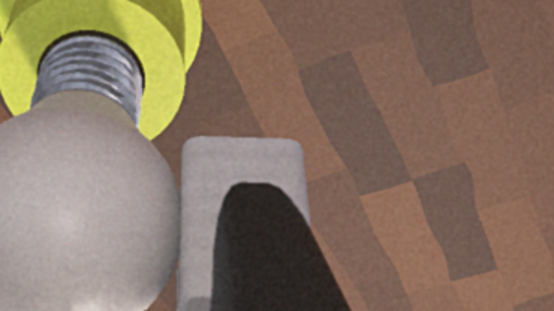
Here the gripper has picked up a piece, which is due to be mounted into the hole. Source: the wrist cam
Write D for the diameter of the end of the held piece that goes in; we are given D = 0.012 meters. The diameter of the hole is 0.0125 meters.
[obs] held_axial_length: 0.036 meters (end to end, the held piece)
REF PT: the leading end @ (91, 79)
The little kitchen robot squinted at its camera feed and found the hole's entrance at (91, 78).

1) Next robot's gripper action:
It's lined up and straight, so guide it straight in.
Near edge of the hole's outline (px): (99, 30)
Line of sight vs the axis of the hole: 31.5 degrees
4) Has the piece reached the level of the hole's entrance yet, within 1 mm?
Yes
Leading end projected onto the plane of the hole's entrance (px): (91, 78)
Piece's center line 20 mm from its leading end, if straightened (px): (73, 186)
